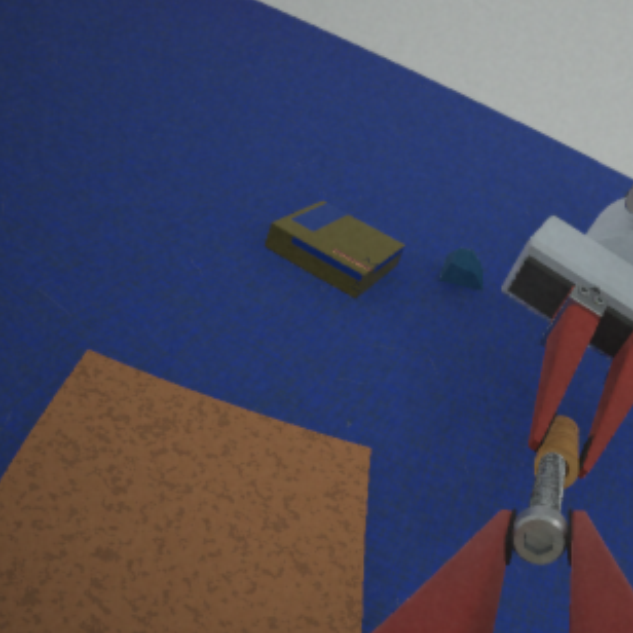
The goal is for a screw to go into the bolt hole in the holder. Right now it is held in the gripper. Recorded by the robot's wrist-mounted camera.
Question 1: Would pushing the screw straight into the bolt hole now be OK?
No. Move the screw 1.4 mm right and 9.5 mm farther from the camera. Then push it straight in.
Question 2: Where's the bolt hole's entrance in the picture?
x=556, y=469
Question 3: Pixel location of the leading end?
x=552, y=464
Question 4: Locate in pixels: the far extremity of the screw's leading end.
x=551, y=476
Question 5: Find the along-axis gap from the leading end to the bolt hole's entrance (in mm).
23.9 mm
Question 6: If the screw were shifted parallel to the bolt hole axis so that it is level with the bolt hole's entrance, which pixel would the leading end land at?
x=555, y=442
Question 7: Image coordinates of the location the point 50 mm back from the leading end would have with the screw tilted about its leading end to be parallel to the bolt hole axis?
x=543, y=533
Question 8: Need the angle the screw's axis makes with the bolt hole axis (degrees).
1°
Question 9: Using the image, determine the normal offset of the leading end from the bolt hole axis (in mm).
9.6 mm
